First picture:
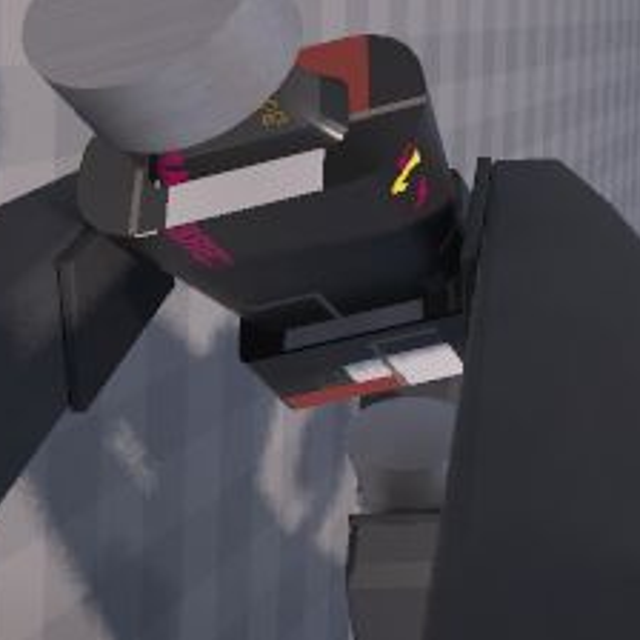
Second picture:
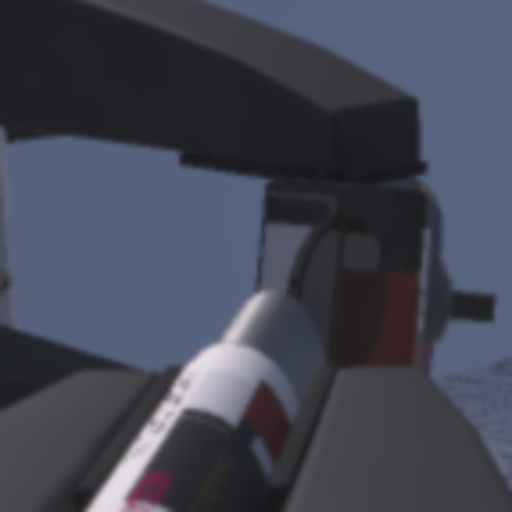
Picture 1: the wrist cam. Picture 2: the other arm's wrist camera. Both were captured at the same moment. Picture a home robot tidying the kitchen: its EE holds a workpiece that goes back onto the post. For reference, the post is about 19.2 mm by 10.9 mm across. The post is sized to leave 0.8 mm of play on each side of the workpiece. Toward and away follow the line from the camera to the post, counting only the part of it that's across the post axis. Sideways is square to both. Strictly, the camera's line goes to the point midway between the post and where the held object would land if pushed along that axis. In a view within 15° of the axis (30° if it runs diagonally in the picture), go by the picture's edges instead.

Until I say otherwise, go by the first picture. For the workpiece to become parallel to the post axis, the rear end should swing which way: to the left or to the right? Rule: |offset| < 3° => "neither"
right

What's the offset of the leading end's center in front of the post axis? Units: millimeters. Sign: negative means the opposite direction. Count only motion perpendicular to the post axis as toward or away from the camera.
-2.5

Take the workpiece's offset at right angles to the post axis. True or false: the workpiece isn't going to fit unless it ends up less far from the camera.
True

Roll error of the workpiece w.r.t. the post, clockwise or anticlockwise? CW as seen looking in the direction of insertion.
anticlockwise

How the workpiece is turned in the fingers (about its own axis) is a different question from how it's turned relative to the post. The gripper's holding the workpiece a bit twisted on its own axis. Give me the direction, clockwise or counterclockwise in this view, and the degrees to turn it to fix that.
Clockwise, 5°

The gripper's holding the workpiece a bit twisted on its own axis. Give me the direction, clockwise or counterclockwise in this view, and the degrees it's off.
Counterclockwise, 5°

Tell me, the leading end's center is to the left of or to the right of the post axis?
right

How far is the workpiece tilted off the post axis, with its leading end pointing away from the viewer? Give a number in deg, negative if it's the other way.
-4

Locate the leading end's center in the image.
(393, 315)

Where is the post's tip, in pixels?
(409, 432)

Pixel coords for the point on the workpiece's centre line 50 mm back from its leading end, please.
(218, 94)

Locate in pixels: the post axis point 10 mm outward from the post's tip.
(403, 404)

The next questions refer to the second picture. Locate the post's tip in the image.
(276, 378)

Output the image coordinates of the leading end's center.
(336, 298)

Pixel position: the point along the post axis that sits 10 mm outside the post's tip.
(289, 352)

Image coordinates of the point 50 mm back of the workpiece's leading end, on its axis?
(378, 299)

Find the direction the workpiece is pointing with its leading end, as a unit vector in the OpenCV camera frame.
[-0.01, -0.06, -1.00]

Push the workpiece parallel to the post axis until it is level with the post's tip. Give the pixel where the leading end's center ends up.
(302, 373)

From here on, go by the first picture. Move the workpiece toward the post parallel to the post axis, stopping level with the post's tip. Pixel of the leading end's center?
(415, 414)

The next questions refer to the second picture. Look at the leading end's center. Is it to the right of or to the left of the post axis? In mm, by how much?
right, 2.2 mm

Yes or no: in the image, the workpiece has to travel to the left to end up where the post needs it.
Yes

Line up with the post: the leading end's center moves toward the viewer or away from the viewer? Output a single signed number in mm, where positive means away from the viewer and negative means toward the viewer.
1.8
